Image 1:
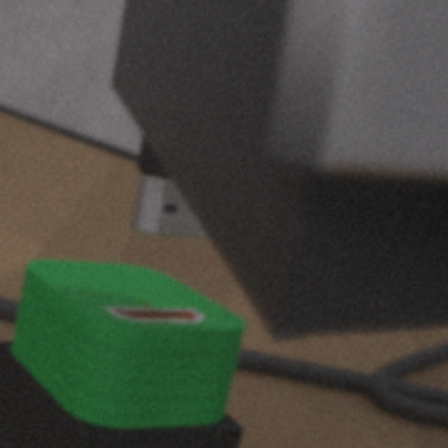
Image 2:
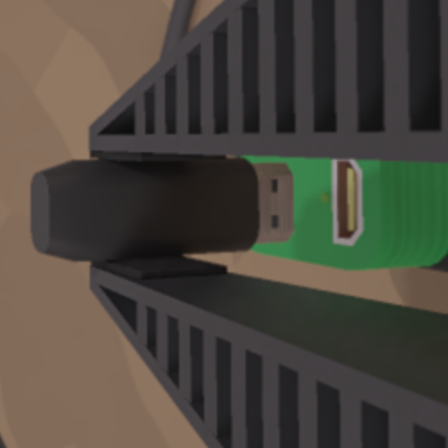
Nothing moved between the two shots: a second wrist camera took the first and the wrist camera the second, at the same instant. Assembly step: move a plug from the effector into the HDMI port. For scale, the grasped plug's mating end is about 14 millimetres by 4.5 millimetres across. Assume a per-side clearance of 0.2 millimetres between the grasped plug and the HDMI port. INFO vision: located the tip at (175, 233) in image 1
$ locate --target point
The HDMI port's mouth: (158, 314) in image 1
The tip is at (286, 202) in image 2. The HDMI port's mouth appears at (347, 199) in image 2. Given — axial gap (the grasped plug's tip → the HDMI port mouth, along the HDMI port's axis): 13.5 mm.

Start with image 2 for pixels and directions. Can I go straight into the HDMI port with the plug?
Yes. It's lined up and straight, so push it straight in.
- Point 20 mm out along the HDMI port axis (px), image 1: (183, 192)
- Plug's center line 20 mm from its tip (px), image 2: (188, 206)
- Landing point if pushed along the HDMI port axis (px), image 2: (347, 199)
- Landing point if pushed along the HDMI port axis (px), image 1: (159, 315)
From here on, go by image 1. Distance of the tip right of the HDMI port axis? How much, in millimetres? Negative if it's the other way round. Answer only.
0.0
